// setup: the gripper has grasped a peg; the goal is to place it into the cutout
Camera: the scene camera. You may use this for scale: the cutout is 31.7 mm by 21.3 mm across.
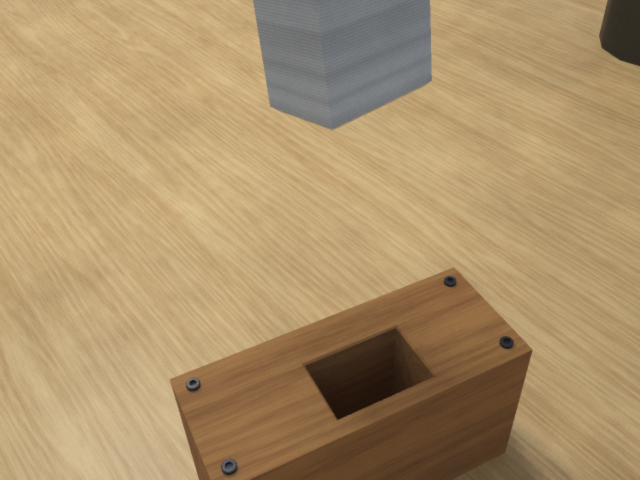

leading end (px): (352,98)
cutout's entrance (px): (368,369)
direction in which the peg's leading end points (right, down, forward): [0.11, 0.83, 0.55]
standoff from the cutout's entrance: 84.6 mm
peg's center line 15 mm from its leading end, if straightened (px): (351,34)
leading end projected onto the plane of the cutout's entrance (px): (352,345)
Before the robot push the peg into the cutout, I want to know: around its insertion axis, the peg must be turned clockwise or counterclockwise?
Clockwise
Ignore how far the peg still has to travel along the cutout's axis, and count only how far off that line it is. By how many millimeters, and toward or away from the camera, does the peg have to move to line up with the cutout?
9.1 mm toward the camera.
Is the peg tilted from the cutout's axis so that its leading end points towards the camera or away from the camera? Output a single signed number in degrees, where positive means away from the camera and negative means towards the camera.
-7
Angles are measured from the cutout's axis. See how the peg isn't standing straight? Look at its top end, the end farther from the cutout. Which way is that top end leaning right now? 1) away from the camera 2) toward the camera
1
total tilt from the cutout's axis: 9 deg
